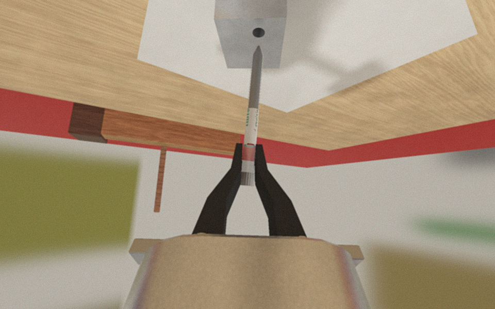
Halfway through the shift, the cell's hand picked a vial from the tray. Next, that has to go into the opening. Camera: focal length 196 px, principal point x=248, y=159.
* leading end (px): x=258, y=45
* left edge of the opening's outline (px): x=252, y=32
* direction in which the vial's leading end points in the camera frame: [0.09, -0.98, 0.17]
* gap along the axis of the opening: 10 mm
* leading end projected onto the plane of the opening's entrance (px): x=259, y=33
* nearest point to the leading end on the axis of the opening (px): x=258, y=44
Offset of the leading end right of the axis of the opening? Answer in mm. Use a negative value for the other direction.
0
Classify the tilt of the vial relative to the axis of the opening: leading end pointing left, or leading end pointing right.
right
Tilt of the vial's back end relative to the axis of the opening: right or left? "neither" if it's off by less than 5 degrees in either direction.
neither
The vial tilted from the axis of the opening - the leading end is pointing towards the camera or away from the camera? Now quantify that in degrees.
away, 1 degree
